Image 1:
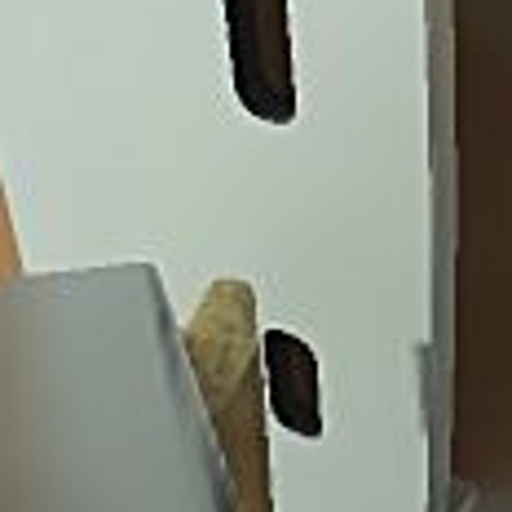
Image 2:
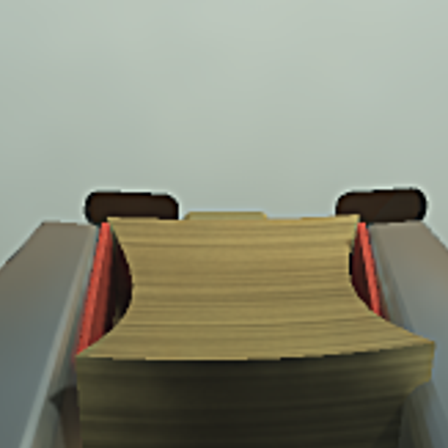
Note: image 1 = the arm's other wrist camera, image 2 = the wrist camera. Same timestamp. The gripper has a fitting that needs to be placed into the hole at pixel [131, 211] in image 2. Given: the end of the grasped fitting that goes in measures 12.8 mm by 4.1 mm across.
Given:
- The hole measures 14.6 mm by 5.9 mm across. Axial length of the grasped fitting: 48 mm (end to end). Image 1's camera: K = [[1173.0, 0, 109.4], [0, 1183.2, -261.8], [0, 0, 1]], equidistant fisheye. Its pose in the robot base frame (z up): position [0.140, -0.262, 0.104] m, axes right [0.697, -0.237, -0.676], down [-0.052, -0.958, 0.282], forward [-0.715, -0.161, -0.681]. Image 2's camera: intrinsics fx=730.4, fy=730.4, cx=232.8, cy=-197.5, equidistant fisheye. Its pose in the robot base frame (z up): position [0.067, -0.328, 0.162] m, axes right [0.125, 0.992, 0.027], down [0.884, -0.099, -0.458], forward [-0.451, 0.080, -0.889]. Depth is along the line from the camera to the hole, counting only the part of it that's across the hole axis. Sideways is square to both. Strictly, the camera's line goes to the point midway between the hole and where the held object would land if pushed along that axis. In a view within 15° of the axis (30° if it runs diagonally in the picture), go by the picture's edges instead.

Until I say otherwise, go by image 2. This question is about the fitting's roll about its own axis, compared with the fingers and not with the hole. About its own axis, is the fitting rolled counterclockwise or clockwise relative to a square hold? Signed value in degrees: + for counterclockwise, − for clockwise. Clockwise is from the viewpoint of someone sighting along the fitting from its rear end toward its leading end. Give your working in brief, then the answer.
Across its leading end, its midline runs from (184, 222) to (266, 222)
Square in the fingers, that would run from (184, 223) to (266, 221)
So it's rolled about 1° clockwise
Answer: -1
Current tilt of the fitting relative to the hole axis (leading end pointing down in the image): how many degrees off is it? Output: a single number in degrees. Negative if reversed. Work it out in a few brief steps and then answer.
Leading end at (225, 222)
30 mm back along its center line: (241, 329)
If it were straight, that would be at (229, 248)
The difference has a component of 84.0 px down in the image
At about 8.3 px/mm, that's 84.0 / 8.3 = 10.1 mm
Its rear end leans asin(10.1 / 30) = 20° that way, so its leading end points up in the image
Answer: -20
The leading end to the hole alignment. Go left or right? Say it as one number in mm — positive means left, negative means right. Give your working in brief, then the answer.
Leading end at (225, 222), hole at (131, 211)
Gap along the axis ≈ 7.8 mm
Pushed straight in, it lands at (224, 218)
Its miss has a component of 93.2 px right
Scale that way ≈ 6.3 px/mm
Offset = 93.2 / 6.3 = 14.8 mm
Answer: 14.8
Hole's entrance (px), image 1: (292, 385)
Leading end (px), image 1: (236, 330)
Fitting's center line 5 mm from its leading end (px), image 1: (217, 368)
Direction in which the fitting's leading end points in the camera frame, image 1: [0.40, -0.25, 0.88]
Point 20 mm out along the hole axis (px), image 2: (115, 223)
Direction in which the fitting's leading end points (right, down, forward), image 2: [-0.07, 0.13, 0.99]
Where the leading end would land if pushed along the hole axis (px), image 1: (288, 280)
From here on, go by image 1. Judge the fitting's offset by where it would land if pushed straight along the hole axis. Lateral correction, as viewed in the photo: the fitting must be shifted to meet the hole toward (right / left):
Right
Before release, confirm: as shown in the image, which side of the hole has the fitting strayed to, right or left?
Left
